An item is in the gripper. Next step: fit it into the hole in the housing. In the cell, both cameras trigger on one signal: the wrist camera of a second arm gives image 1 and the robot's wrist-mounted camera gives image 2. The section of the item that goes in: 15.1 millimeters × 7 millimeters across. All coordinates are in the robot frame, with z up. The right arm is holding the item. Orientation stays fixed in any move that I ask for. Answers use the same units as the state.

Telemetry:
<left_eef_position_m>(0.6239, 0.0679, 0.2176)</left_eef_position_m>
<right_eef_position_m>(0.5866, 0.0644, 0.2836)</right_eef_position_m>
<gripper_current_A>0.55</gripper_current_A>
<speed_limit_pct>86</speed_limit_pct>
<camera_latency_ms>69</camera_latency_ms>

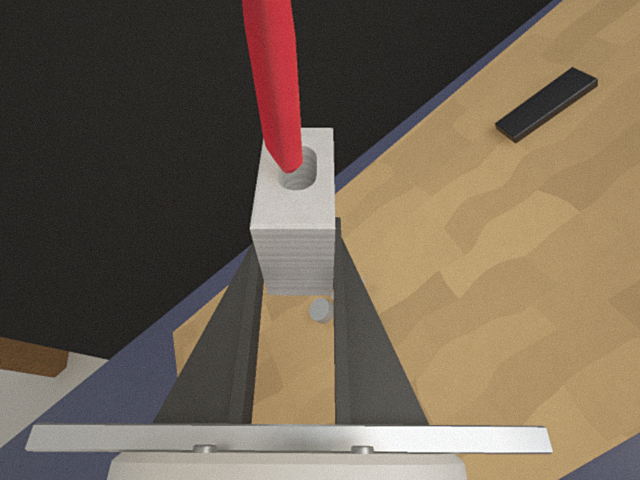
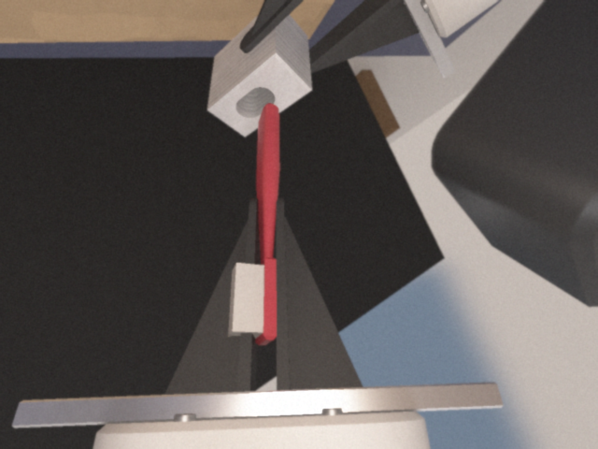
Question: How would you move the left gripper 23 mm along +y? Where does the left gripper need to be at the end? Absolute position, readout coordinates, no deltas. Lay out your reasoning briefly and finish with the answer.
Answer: Now at (0.6239, 0.0679, 0.2176)
Move by (0.0000, 0.0230, 0.0000)
x: 0.6239 + 0.0000 = 0.6239
y: 0.0679 + 0.0230 = 0.0909
z: 0.2176 + 0.0000 = 0.2176
Answer: (0.6239, 0.0909, 0.2176)

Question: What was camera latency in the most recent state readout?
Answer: 69 ms
